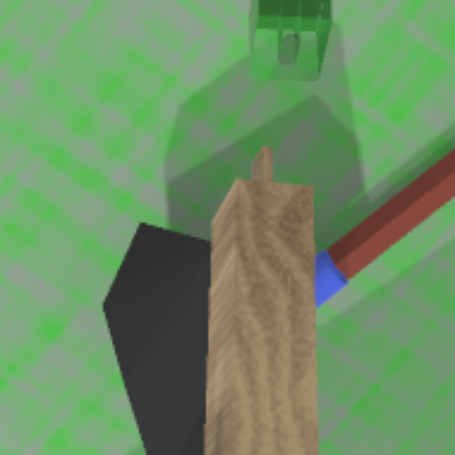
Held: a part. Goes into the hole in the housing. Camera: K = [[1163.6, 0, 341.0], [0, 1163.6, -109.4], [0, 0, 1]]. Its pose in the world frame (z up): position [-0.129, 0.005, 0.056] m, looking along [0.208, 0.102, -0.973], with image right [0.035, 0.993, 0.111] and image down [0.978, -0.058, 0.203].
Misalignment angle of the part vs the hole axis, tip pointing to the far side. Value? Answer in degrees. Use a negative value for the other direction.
-5
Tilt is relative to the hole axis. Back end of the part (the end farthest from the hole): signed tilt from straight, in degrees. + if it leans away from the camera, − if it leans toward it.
5°
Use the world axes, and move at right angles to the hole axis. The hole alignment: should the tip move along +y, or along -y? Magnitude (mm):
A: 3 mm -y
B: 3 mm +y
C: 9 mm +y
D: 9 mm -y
B
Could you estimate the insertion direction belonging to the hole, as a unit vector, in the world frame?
[-0.58, 0.07, -0.81]
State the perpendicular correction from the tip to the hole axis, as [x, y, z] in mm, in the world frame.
[-7.2, 2.7, 5.4]
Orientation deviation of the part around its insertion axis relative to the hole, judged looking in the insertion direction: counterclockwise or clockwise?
clockwise
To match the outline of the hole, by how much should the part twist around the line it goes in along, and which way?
Anticlockwise, 9°.
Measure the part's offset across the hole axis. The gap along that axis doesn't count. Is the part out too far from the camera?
Yes
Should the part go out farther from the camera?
No
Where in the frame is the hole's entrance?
(289, 49)
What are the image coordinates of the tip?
(261, 155)
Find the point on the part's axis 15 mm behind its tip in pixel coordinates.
(260, 310)
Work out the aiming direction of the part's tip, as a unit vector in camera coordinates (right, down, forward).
[-0.03, -0.79, 0.61]
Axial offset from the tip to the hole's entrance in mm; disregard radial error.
6 mm
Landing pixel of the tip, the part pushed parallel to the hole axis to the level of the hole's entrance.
(262, 101)
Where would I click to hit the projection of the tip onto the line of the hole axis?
(290, 105)
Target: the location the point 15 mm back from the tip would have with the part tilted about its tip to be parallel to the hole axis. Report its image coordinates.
(261, 305)
